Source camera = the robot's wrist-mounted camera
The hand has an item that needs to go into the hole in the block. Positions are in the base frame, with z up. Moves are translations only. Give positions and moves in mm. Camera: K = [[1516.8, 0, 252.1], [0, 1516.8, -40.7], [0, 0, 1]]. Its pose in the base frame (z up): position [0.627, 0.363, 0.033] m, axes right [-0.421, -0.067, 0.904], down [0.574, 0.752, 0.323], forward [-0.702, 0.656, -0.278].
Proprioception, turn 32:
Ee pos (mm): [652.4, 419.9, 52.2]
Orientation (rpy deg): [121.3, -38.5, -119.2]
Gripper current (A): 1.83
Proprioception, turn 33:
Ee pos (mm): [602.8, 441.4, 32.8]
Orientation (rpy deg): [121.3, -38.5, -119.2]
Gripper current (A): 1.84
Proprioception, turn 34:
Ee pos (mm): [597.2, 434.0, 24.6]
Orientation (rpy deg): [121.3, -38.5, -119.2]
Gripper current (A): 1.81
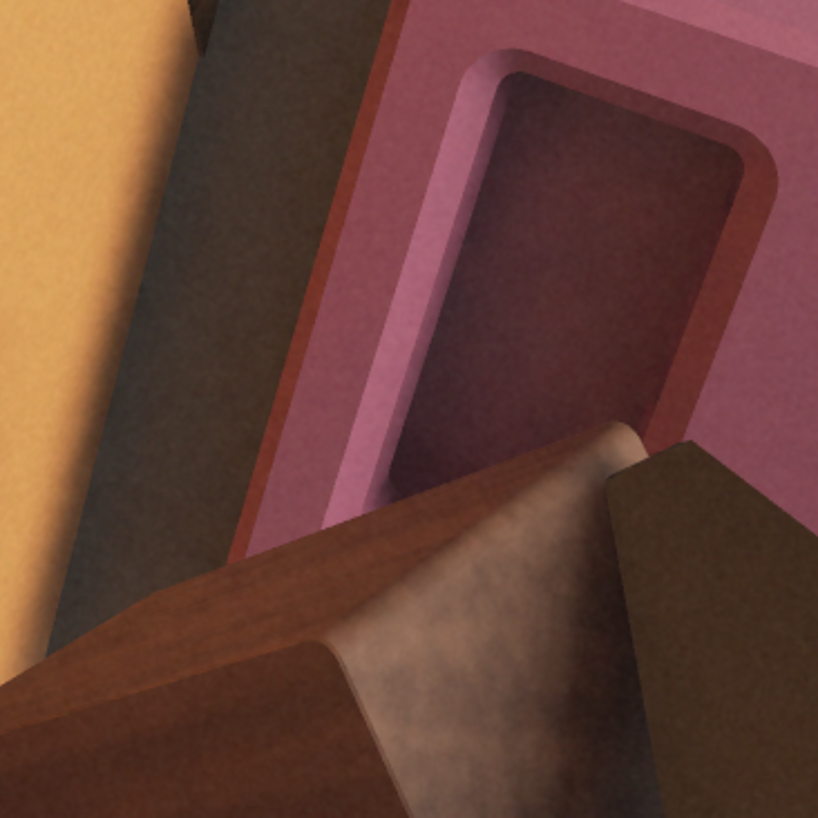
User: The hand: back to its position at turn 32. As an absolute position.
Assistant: [652.4, 419.9, 52.2]
